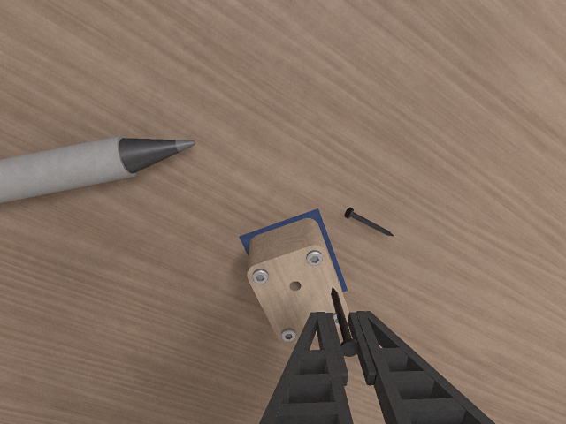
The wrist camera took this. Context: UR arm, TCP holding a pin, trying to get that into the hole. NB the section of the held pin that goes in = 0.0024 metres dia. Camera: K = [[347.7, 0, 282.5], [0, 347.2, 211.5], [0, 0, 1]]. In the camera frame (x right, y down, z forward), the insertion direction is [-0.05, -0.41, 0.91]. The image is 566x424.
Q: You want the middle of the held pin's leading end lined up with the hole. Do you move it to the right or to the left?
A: left
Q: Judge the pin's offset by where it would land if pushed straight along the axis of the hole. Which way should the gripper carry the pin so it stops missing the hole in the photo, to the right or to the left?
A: It should carry it to the left.
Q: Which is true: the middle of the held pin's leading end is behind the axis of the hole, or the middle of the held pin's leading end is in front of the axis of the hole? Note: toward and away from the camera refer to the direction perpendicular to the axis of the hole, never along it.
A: in front
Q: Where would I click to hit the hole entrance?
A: (295, 286)
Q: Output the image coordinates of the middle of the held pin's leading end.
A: (332, 287)
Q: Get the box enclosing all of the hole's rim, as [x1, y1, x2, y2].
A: [289, 281, 301, 290]
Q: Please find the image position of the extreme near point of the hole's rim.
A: (294, 281)
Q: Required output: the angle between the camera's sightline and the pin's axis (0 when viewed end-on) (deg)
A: 37.9 degrees
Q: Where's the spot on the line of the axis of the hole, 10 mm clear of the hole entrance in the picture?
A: (297, 301)
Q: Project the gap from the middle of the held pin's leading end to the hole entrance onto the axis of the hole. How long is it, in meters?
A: 0.0240 m
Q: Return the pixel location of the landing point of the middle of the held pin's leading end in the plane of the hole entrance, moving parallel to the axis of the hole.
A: (321, 251)
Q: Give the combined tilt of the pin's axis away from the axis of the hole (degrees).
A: 0.1 degrees
